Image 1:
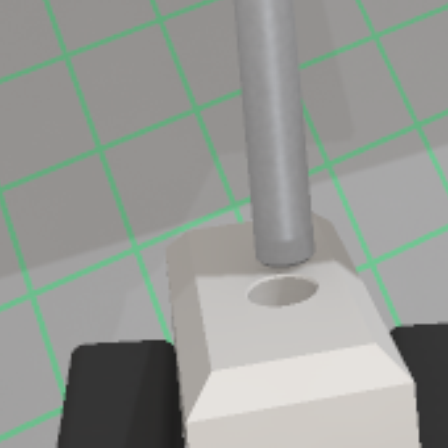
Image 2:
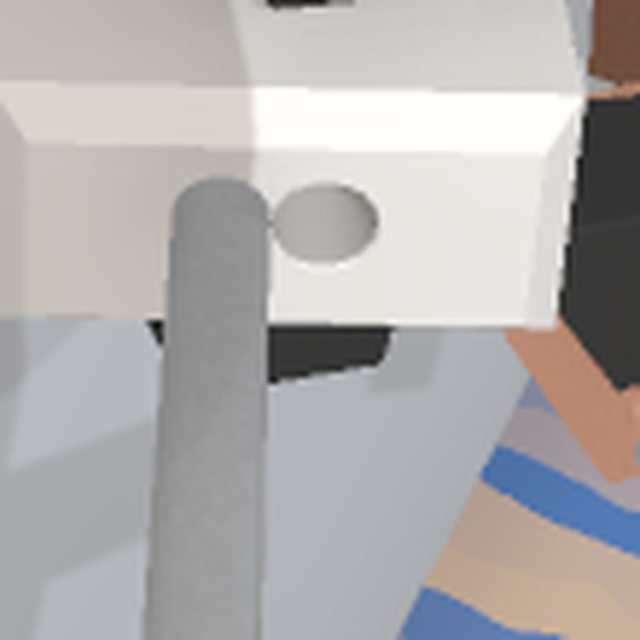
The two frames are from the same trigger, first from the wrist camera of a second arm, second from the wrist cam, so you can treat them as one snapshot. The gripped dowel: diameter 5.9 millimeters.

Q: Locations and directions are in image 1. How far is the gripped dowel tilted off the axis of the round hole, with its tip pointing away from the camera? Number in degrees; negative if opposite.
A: -3
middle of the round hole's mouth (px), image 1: [281, 289]
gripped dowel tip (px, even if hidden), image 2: [221, 211]
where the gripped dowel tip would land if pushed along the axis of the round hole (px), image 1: [285, 260]
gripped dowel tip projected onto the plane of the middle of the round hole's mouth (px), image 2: [221, 207]
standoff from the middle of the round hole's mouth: 0.3 mm
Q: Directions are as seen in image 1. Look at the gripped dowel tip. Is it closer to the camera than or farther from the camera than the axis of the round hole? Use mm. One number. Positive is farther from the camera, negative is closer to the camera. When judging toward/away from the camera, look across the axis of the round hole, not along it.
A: +6.4
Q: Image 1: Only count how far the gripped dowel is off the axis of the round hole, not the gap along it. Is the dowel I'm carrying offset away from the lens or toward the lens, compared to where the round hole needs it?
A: It's offset away from the lens.
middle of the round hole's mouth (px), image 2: [324, 227]
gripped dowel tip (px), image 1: [285, 257]
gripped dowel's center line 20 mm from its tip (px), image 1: [268, 54]
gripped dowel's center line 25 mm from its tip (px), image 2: [206, 544]
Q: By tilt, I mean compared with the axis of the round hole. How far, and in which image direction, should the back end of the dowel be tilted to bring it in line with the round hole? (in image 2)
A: 3° to the right
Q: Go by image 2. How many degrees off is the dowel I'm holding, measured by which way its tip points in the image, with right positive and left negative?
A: 3°
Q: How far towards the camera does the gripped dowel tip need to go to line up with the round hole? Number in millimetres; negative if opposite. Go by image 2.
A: -1.9
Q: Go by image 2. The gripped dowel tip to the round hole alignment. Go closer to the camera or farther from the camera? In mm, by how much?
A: farther, 1.9 mm
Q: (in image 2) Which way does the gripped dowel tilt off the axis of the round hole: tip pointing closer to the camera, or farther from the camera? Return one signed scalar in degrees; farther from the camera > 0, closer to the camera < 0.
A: +1
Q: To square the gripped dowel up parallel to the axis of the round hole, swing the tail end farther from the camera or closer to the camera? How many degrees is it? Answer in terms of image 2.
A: farther, 1°
